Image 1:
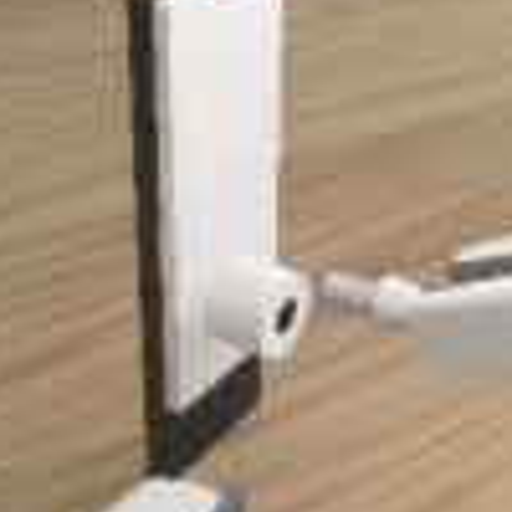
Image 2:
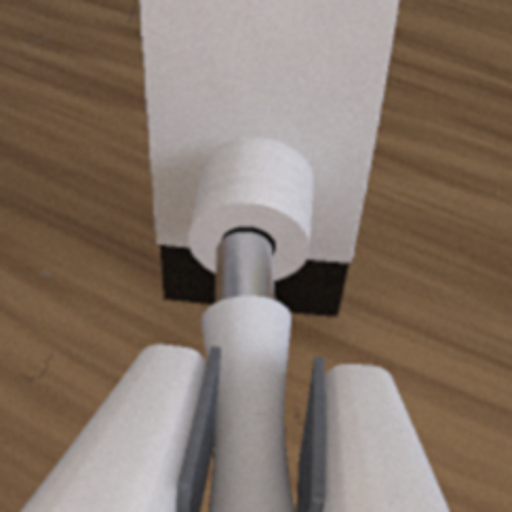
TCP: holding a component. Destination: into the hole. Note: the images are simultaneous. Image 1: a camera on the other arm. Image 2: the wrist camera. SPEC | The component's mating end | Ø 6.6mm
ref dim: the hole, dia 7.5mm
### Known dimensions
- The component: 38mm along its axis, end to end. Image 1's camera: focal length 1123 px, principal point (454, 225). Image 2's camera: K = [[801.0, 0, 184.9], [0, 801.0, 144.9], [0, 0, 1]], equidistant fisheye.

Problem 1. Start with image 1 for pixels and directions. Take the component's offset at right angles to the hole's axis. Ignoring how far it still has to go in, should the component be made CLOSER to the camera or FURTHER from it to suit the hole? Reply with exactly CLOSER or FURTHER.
FURTHER
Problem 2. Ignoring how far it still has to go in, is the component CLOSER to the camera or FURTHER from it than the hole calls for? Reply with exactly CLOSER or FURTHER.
CLOSER
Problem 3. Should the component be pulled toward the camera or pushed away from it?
pushed
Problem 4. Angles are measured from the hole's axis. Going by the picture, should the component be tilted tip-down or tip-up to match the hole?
tip-up
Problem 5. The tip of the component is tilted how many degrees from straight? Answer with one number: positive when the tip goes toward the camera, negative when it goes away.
+7°
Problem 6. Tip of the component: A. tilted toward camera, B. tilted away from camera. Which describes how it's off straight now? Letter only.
A
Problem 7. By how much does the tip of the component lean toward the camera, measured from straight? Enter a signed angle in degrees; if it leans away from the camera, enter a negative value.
7°
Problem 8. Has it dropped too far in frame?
No
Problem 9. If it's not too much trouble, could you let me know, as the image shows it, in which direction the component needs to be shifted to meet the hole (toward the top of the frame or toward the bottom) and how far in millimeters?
Toward the bottom of the frame, 7 mm
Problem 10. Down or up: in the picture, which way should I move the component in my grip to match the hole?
down
